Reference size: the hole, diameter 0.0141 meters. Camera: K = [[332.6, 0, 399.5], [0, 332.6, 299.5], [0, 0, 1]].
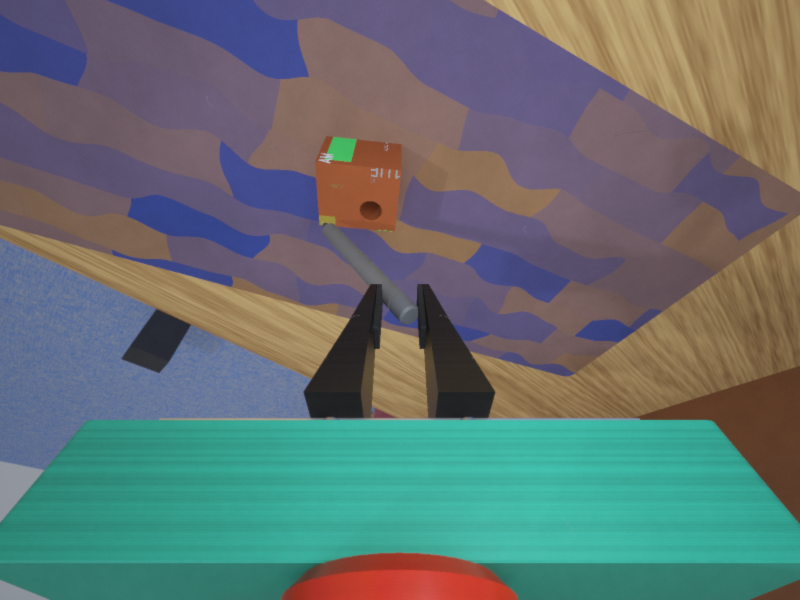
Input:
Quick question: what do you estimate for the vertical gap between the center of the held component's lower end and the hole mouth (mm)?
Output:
10.6
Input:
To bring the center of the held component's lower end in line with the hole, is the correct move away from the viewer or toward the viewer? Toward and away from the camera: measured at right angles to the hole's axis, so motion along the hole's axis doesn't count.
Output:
Toward
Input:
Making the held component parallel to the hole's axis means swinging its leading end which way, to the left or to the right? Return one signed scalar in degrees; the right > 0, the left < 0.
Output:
25
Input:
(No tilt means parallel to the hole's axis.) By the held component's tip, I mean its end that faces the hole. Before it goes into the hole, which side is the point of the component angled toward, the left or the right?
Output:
It's angled toward the left.
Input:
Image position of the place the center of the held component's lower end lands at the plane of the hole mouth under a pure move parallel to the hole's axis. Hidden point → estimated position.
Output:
[325, 214]
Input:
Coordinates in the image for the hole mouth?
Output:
[370, 211]
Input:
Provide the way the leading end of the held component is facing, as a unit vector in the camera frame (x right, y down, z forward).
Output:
[-0.49, -0.51, 0.71]
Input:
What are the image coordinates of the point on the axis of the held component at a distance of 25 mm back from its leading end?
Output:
[336, 237]
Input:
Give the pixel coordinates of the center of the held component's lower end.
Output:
[322, 222]
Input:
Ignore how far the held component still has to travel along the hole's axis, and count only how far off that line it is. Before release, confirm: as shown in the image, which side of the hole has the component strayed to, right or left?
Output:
Left
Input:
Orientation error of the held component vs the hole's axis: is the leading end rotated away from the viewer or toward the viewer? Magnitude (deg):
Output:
17° away
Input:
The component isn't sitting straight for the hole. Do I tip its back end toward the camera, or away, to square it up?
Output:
Away
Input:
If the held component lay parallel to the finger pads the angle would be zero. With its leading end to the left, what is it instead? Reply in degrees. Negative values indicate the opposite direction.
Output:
29
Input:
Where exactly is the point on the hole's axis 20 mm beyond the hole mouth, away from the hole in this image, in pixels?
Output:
[368, 228]
